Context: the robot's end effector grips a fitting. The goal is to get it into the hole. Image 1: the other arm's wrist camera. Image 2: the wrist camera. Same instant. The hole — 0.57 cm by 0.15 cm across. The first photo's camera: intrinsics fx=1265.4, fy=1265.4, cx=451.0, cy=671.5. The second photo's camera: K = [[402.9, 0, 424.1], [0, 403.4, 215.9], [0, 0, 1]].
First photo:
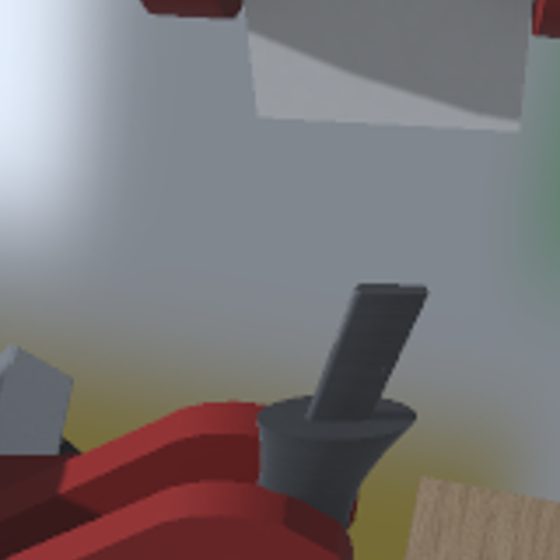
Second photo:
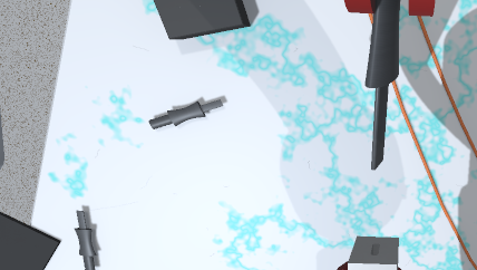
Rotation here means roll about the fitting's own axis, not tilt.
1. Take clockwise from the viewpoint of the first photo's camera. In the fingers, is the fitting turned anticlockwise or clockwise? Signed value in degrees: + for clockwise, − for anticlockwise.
-15
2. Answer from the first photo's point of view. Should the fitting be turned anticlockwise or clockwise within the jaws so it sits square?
clockwise
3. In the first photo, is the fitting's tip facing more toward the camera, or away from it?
toward
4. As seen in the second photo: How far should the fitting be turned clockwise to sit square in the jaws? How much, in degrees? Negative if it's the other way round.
-15
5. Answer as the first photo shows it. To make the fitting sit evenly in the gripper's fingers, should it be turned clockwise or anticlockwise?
clockwise
